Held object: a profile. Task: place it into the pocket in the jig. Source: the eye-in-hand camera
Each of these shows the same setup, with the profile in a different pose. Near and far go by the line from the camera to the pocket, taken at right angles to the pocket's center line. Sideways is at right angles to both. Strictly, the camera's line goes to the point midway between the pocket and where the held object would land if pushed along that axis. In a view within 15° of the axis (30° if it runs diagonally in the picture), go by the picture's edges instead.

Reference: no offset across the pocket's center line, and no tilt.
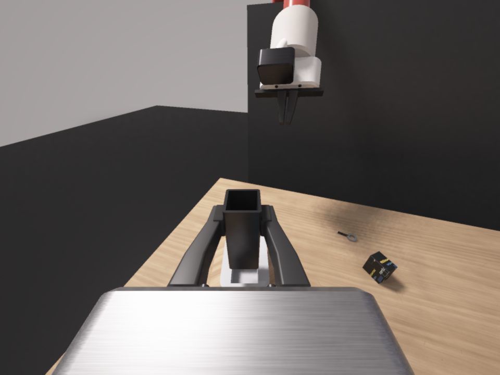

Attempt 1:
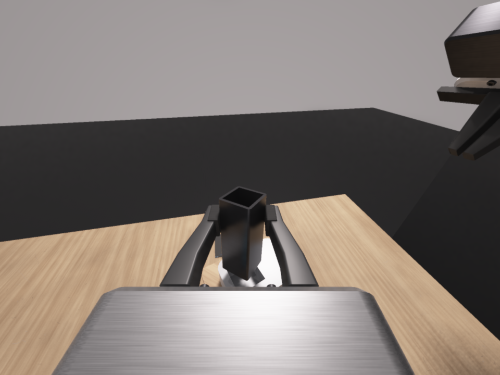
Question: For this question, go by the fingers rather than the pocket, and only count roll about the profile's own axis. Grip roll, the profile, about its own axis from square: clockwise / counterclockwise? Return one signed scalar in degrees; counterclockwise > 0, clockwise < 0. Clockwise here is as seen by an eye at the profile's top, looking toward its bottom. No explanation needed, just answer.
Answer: -30
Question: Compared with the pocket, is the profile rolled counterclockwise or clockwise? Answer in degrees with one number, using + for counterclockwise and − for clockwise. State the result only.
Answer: +29
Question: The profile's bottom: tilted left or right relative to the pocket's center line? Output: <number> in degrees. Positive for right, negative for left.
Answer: -2
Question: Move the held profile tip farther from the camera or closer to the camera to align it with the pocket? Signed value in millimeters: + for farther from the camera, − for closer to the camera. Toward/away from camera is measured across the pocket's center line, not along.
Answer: -4.3
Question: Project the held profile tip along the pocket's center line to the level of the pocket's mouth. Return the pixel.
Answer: [242, 269]
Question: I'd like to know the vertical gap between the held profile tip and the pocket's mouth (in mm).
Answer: 12.1 mm

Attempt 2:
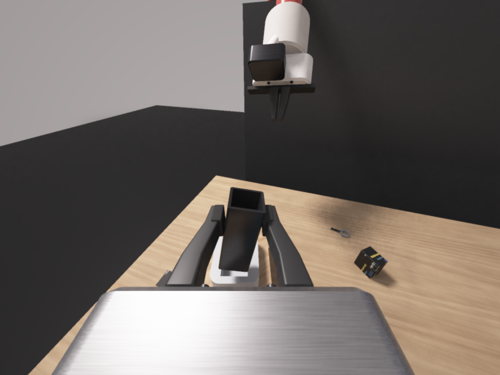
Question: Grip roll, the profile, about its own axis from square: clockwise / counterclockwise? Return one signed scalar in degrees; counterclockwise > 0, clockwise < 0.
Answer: 0
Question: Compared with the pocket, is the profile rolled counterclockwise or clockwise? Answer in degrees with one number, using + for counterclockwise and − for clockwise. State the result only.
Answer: 0
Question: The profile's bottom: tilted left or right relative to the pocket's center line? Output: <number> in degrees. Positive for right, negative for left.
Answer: -11
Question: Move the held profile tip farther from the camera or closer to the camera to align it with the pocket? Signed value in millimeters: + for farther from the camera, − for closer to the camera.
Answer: +8.6
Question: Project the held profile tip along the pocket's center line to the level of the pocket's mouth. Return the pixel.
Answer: [235, 270]
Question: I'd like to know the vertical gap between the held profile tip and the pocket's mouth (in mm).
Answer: 25.0 mm

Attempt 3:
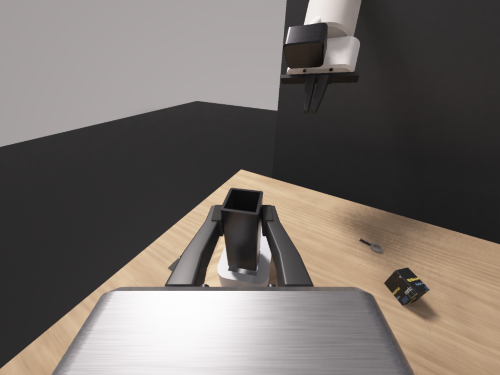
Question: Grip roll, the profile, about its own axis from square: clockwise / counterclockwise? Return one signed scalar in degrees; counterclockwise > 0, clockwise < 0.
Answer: -11
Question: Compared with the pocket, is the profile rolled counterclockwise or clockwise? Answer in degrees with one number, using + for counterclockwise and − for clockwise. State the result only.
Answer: 0
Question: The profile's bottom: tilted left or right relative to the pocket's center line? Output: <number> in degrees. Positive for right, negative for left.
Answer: 0
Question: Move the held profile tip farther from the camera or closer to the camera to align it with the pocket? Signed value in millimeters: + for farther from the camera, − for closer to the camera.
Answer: -0.1
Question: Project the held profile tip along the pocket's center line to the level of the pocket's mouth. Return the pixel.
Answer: [244, 260]
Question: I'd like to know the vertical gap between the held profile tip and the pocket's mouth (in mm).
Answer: 8.5 mm

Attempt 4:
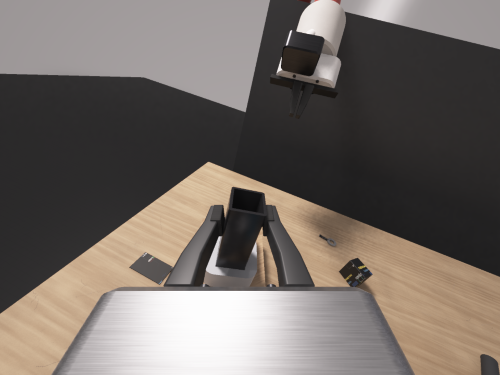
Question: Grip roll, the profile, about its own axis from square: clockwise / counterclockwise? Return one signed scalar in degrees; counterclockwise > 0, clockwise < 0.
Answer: 0
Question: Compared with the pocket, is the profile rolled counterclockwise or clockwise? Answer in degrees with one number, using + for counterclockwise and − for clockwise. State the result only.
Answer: 0
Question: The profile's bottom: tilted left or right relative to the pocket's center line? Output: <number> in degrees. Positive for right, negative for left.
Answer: 0
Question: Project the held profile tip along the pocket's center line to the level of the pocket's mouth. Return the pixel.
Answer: [231, 254]
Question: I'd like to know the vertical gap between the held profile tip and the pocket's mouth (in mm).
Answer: 0.2 mm

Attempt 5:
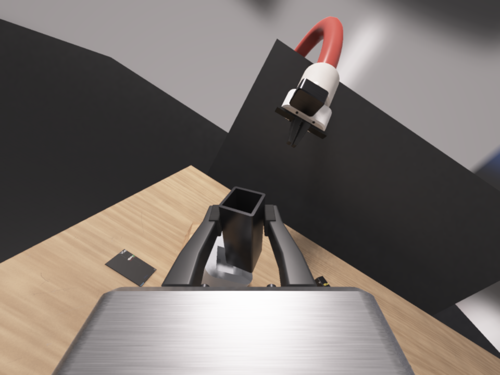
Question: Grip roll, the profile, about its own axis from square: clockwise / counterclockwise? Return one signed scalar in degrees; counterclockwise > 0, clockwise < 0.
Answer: -23
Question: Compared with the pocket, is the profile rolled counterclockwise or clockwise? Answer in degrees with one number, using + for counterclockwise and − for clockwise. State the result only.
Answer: -28
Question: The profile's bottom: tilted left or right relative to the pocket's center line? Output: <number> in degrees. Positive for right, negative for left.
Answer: +23
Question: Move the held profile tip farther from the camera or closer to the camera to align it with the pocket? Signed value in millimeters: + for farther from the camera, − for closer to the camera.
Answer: -5.2
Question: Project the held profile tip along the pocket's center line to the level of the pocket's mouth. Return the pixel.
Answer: [238, 263]
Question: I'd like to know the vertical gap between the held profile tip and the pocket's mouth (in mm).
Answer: 14.0 mm

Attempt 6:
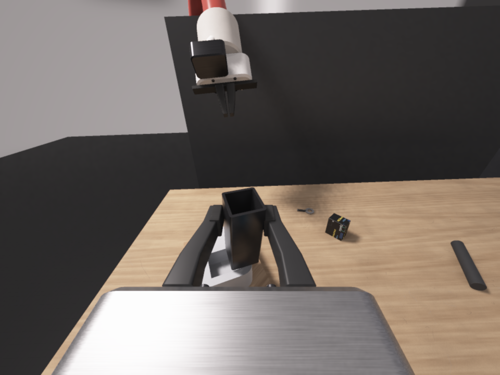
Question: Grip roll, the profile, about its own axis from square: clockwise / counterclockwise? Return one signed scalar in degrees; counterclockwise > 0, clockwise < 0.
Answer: +19
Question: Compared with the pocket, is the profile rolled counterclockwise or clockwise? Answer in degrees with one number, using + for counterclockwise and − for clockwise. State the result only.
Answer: -1
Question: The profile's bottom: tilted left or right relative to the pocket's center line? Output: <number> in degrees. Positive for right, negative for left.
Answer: -3
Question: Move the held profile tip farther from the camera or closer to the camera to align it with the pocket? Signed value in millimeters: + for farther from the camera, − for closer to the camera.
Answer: -2.0
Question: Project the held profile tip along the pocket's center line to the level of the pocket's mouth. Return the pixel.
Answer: [241, 256]
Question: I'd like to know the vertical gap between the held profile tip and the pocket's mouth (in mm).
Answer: 3.8 mm

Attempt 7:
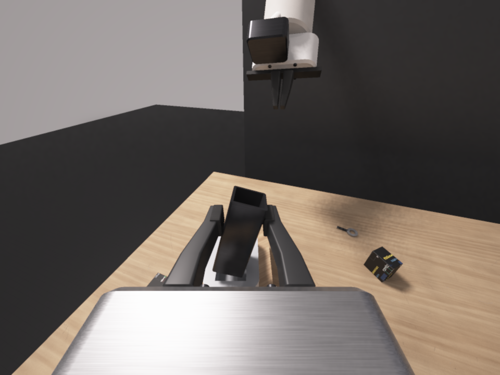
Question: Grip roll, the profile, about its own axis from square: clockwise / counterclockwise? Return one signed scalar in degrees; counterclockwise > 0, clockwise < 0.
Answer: -2
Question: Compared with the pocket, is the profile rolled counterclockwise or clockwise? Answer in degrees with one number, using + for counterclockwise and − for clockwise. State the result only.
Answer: -3
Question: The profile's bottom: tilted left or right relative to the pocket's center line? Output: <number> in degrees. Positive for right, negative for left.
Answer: -17
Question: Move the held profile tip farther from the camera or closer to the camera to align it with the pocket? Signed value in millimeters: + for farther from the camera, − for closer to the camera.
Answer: -1.2
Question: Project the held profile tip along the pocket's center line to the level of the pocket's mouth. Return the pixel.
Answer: [229, 265]
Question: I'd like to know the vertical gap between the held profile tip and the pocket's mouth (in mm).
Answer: 6.4 mm
